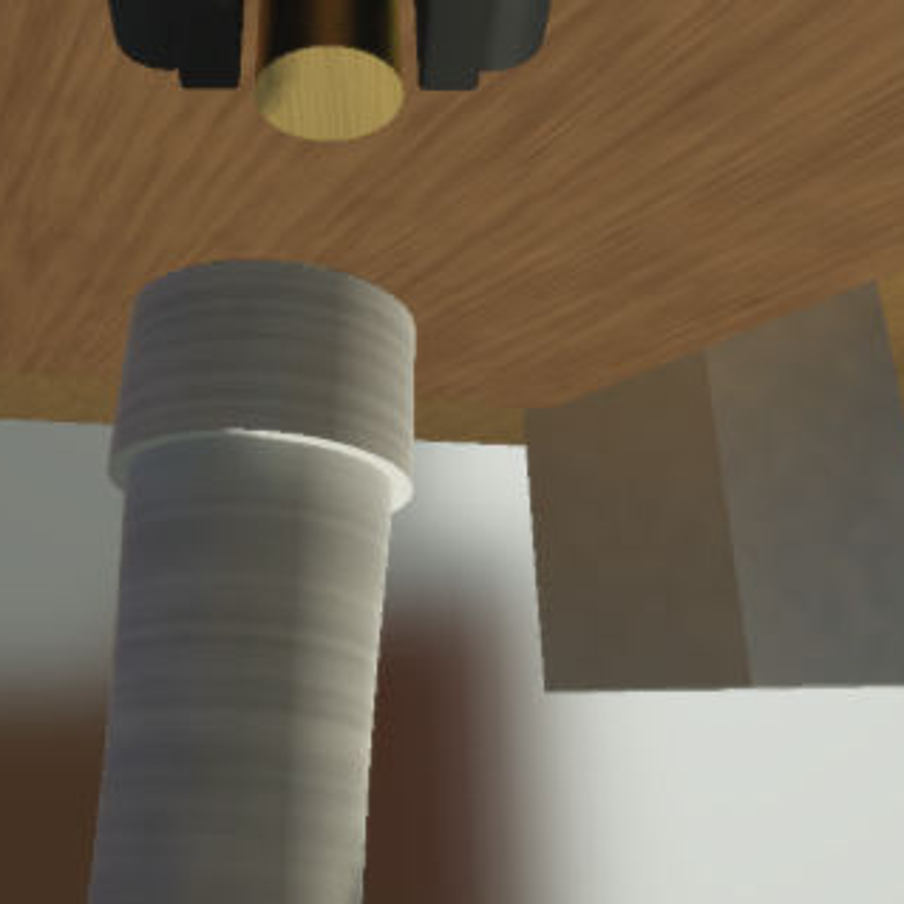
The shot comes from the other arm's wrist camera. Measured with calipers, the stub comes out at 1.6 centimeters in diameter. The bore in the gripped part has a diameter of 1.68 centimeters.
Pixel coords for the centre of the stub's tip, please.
(328, 95)

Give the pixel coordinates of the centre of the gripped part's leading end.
(272, 322)

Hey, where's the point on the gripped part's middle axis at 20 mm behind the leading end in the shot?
(255, 535)

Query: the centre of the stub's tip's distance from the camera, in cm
14.0 cm

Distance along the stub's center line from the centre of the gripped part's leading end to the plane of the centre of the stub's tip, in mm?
25.3 mm

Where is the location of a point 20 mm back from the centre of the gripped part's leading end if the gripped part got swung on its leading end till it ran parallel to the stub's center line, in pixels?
(265, 528)

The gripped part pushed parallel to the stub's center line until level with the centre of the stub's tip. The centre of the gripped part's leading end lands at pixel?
(280, 116)

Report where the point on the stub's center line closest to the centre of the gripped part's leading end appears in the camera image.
(327, 303)

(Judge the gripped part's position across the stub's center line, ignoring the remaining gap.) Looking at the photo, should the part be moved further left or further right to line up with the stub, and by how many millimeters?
Further right, 5.2 mm

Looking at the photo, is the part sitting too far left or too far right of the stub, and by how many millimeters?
Too far left, 5.2 mm

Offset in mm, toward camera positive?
-3.7 mm

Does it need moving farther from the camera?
No.

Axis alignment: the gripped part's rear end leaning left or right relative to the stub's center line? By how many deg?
2.5 degrees left

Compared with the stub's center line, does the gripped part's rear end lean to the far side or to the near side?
far side

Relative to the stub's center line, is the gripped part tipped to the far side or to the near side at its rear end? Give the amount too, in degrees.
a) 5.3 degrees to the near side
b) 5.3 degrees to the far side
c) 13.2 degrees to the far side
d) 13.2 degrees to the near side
b
